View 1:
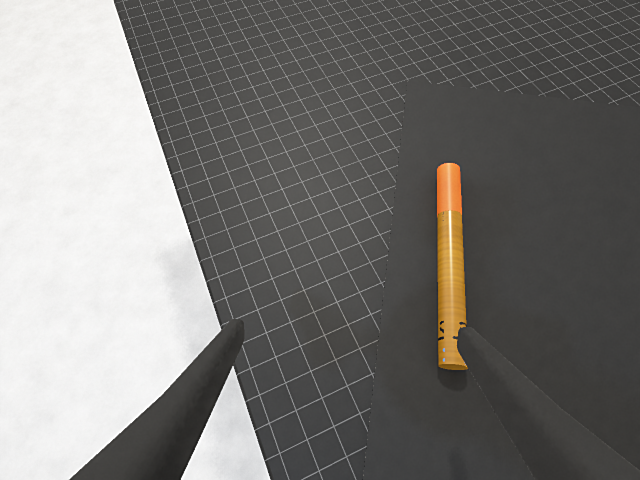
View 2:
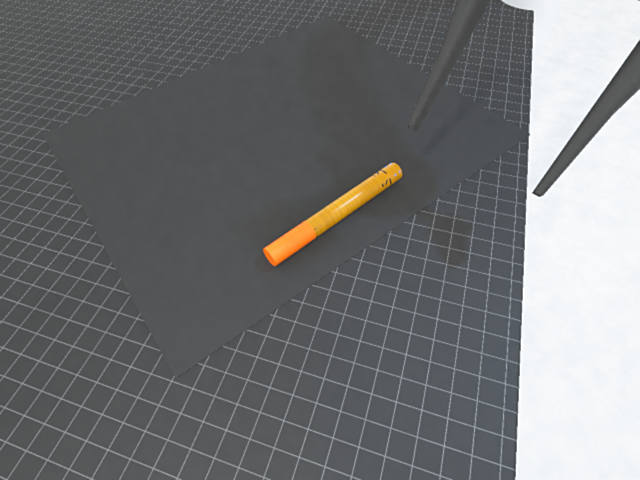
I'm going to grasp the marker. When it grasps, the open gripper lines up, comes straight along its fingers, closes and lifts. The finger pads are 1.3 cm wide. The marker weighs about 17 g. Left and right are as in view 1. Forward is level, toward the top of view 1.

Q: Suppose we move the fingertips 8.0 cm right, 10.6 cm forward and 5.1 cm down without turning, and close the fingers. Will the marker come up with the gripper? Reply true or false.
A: true
